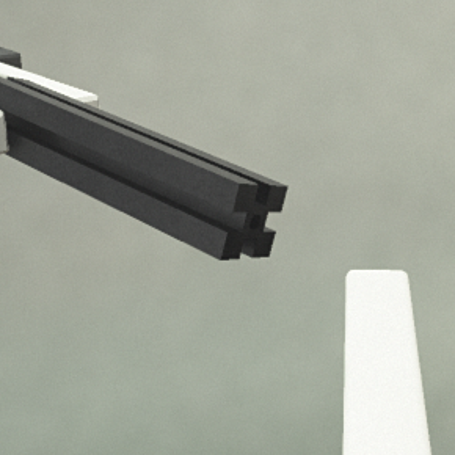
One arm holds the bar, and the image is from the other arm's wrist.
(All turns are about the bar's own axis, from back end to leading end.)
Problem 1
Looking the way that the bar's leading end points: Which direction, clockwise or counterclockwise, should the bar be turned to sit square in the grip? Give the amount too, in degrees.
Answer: 16 degrees clockwise
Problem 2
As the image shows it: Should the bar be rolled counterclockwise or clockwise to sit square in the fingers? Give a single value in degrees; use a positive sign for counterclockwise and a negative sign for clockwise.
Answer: 16
